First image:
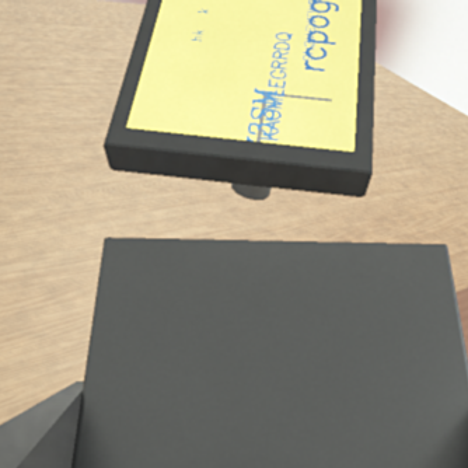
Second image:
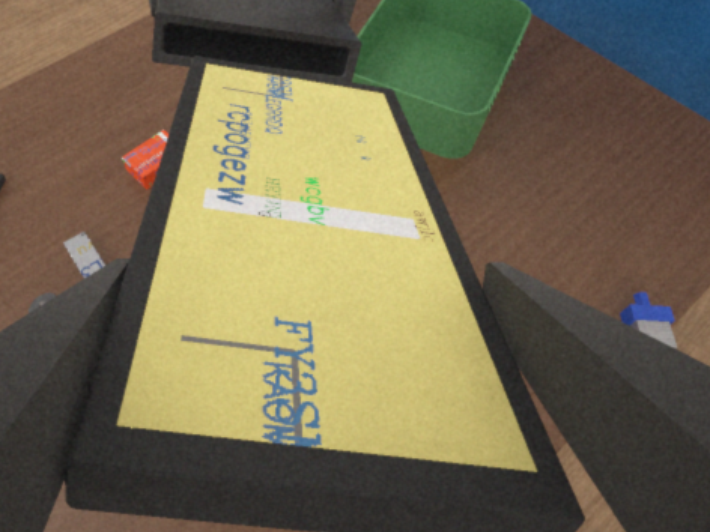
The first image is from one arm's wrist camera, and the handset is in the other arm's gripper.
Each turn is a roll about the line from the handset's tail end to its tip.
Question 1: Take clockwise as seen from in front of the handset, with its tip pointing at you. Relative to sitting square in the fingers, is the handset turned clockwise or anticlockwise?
Anticlockwise
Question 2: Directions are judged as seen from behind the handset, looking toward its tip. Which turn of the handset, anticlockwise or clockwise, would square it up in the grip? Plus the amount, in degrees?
Anticlockwise, 9°
